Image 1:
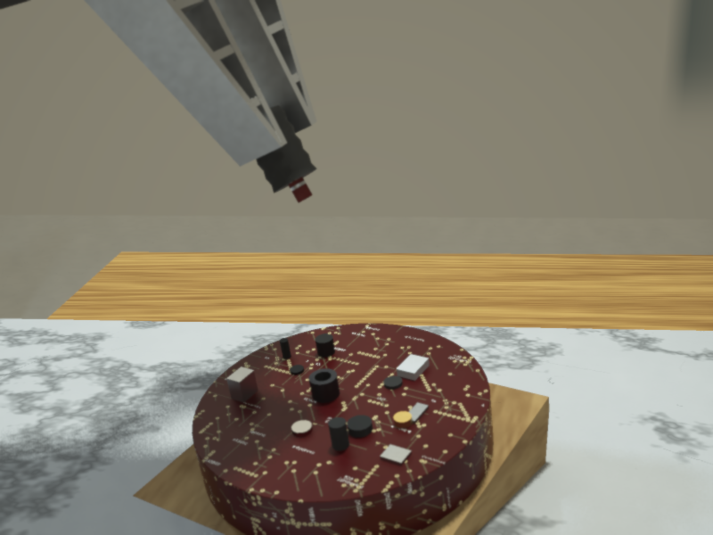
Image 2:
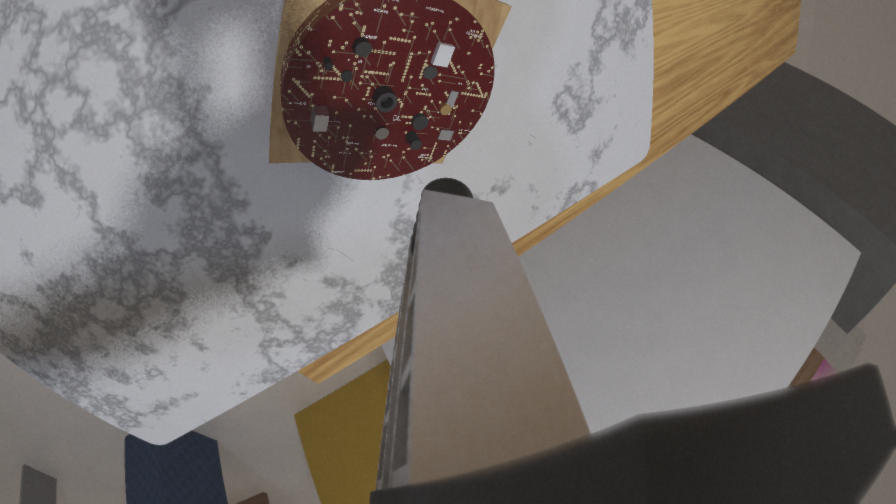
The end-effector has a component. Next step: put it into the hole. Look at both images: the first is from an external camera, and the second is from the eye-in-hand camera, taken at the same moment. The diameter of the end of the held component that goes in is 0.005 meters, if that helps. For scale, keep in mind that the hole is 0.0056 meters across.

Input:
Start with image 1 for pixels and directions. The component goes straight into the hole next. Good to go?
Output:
Not yet. Tilt the component's rear end 20° right and 22° towards the camera, pivoting on its tip. Shift the component 4.0 mm left and 3.3 mm towards the camera. Then guide it straight in.
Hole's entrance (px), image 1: [322, 376]
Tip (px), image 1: [305, 199]
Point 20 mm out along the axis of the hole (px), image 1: [313, 323]
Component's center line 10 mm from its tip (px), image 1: [288, 169]
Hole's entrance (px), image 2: [386, 102]
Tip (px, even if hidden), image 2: [448, 188]
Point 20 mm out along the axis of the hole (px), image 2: [400, 128]
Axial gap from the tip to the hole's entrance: 60.2 mm
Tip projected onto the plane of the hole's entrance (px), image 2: [392, 92]
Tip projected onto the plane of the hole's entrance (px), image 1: [333, 368]
